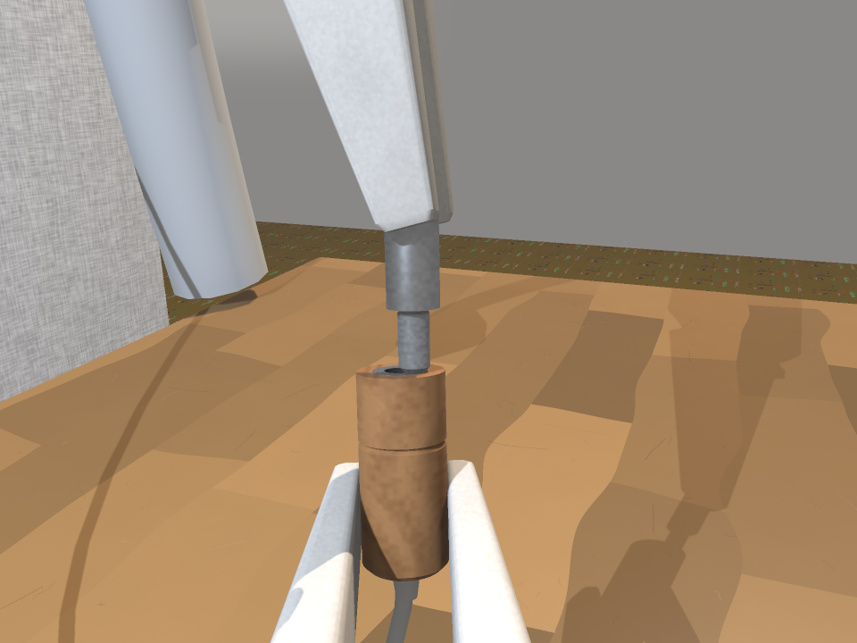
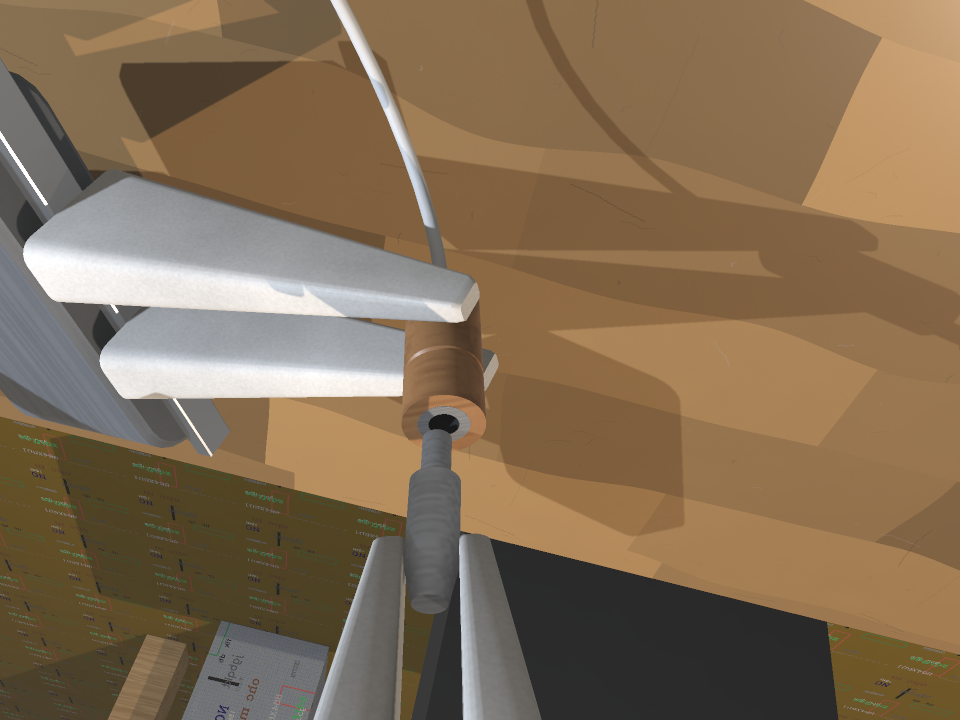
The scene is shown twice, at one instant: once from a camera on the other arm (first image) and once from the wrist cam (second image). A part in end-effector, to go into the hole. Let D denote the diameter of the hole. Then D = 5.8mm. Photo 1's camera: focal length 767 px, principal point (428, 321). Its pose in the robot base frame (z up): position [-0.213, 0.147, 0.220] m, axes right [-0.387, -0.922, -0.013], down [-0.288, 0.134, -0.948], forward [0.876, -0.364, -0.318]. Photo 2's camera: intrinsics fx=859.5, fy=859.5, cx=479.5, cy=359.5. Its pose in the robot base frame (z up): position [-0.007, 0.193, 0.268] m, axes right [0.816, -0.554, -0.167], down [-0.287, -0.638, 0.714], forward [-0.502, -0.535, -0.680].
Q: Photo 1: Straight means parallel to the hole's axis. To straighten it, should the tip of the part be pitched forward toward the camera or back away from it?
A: The tip should be pitched forward toward the camera.

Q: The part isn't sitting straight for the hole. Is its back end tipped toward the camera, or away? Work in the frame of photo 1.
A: Toward

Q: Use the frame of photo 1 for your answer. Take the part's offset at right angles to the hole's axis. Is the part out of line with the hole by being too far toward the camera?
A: Yes

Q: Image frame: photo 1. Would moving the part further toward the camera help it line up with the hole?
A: No
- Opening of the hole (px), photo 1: (400, 370)
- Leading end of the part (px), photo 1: (414, 370)
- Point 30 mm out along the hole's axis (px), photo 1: (395, 197)
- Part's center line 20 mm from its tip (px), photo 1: (412, 254)
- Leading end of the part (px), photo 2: (437, 435)
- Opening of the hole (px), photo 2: (443, 424)
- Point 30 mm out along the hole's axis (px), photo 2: (445, 564)
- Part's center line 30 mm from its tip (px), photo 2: (430, 576)
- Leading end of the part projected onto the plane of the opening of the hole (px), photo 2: (437, 434)
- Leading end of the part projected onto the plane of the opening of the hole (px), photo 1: (414, 372)

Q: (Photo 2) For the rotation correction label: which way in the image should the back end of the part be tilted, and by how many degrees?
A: Right, 2°

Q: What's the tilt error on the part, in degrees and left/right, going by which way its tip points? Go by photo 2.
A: 2° right
